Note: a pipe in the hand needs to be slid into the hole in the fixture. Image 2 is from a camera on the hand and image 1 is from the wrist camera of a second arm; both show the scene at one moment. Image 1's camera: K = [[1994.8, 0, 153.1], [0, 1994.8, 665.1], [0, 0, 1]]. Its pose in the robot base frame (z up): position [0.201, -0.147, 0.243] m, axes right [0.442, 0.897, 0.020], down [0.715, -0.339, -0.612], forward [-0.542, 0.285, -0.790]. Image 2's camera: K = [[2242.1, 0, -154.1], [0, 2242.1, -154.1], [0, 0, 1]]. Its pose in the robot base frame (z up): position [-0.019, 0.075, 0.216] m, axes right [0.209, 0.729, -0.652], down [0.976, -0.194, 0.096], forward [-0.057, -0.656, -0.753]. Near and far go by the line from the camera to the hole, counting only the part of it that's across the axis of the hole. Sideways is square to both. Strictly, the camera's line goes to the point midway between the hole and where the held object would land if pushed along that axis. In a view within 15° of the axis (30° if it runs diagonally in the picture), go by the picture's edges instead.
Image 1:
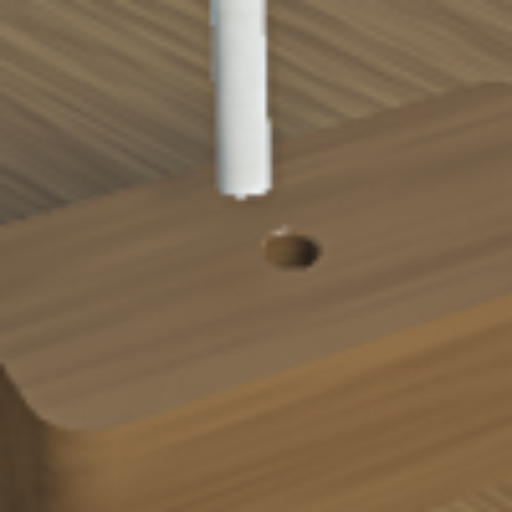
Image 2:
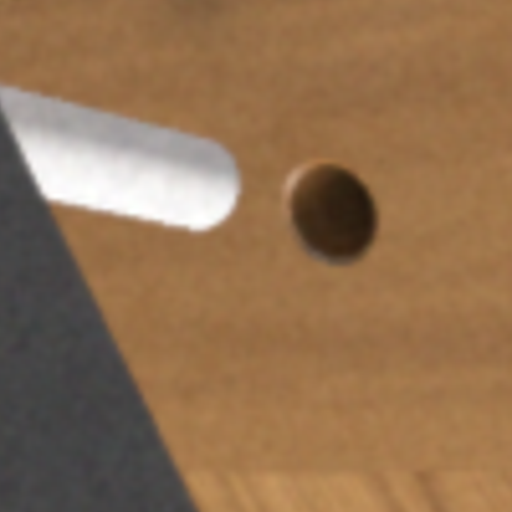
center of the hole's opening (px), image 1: (291, 248)
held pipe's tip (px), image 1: (244, 186)
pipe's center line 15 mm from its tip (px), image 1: (240, 82)
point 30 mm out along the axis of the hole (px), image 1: (307, 75)
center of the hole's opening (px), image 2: (329, 212)
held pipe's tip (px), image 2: (199, 183)
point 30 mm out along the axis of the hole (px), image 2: (130, 301)
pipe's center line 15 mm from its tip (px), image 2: (99, 159)
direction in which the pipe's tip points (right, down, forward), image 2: [0.63, 0.23, 0.74]
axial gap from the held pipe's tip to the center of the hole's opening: 9.5 mm
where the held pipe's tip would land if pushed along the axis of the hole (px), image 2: (258, 160)
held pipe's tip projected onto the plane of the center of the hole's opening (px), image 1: (240, 238)
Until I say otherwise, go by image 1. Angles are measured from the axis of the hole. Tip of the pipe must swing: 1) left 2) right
1
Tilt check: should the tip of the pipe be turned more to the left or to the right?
left
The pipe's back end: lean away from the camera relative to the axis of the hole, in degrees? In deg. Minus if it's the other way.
18
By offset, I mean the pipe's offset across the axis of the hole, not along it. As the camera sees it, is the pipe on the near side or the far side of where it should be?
the far side
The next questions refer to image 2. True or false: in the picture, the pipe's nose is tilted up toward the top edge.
False
